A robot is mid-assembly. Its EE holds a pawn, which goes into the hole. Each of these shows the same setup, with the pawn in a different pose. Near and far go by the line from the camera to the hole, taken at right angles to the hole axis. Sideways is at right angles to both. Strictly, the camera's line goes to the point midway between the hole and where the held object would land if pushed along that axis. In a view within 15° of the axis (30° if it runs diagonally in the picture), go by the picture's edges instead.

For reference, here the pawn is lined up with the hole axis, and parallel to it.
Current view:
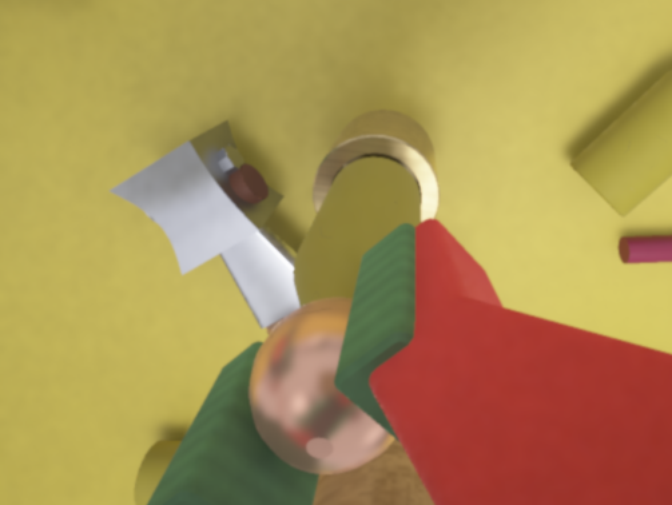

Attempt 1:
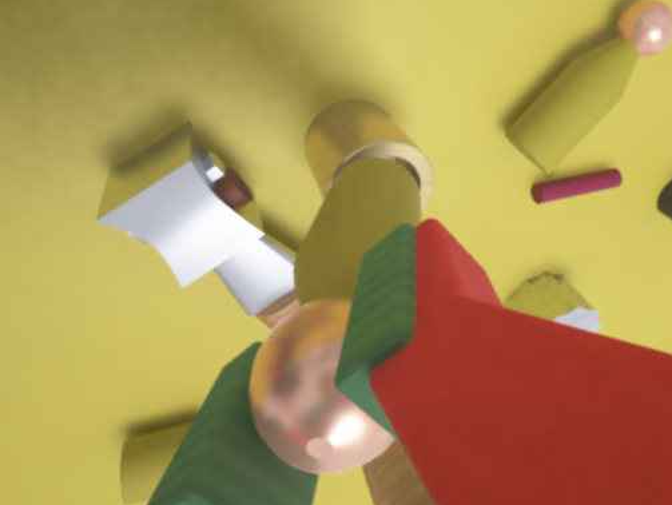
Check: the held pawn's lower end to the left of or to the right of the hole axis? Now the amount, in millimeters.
2.4 mm left
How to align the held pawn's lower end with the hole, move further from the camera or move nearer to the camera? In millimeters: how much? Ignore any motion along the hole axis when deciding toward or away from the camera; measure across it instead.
8.2 mm further
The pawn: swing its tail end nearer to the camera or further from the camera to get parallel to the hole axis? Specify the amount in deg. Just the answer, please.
20.4° further
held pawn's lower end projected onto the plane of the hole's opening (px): [359, 173]
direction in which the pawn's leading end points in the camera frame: [-0.02, -0.34, 0.94]
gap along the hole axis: 12.2 mm

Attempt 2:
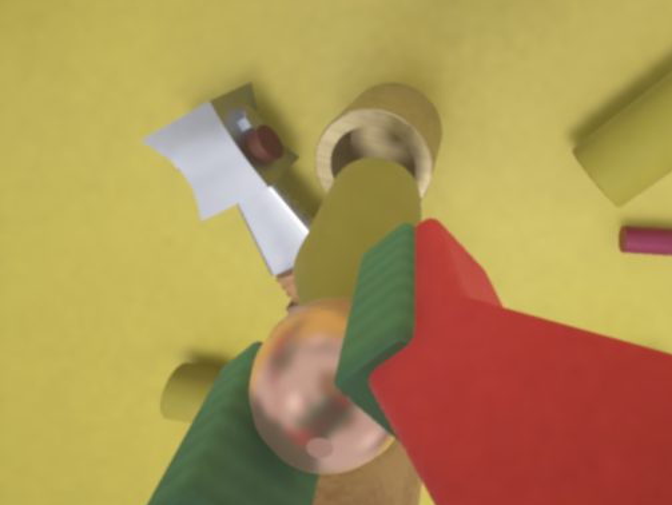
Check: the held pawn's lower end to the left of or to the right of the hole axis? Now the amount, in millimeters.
3.9 mm right
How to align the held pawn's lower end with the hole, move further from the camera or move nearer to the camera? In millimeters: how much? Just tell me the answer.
1.7 mm nearer
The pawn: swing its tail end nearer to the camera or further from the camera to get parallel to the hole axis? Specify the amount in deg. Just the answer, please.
7.2° further
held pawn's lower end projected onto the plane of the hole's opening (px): [384, 181]
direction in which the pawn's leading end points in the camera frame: [-0.02, -0.34, 0.94]
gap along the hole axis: 10.2 mm

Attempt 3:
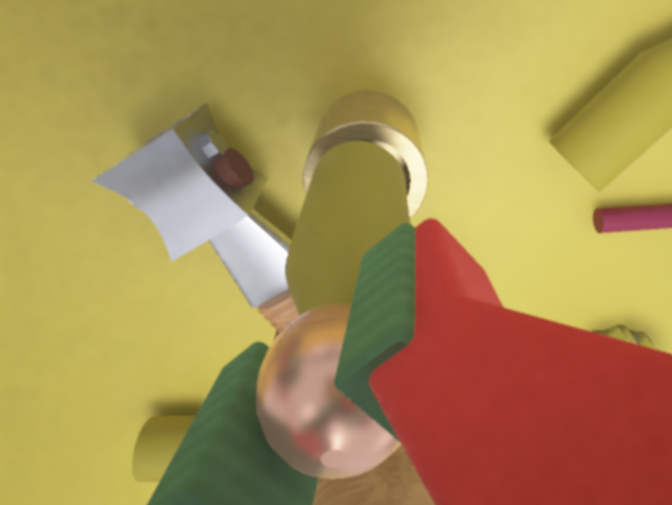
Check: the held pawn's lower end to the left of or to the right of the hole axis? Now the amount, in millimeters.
1.4 mm left
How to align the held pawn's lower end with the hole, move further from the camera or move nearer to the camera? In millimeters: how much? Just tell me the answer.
1.6 mm further
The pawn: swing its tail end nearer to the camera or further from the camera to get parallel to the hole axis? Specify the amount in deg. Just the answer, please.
0.0°
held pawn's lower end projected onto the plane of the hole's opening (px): [360, 174]
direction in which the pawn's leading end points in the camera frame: [-0.09, -0.42, 0.91]
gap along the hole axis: 4.9 mm

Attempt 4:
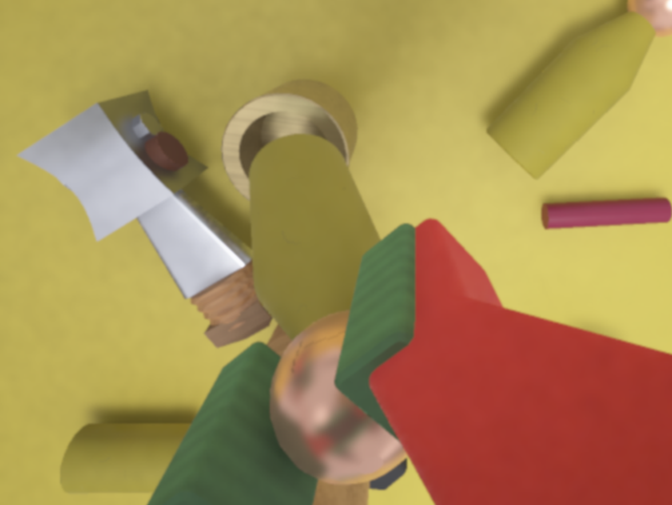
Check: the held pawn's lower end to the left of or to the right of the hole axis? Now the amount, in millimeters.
4.9 mm right
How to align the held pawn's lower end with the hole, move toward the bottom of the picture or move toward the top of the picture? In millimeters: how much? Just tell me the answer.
1.7 mm up
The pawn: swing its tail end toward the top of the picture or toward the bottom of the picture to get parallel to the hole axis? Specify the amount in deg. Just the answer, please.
9.8° up
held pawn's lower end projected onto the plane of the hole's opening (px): [308, 163]
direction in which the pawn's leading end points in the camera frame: [-0.33, -0.46, 0.82]
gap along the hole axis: 10.2 mm
